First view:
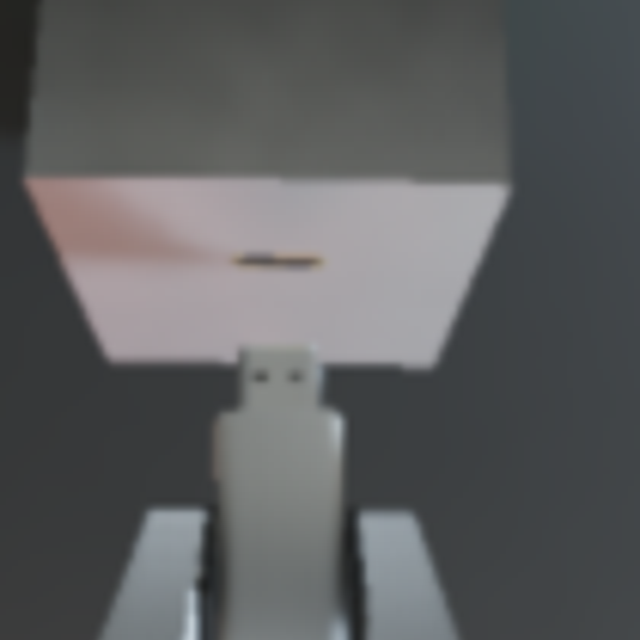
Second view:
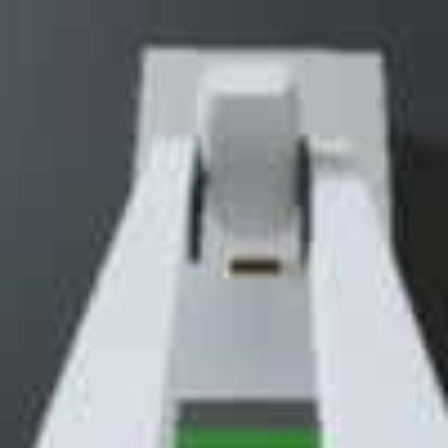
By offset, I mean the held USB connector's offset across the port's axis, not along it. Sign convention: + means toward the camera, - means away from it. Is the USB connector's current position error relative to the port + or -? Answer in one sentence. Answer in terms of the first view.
The error is -.
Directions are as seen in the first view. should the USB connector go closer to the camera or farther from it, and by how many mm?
closer to the camera, 1.8 mm
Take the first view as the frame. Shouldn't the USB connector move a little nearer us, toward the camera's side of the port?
Yes
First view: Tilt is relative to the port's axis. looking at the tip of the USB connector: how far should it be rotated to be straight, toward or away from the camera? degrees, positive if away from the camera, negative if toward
+2°
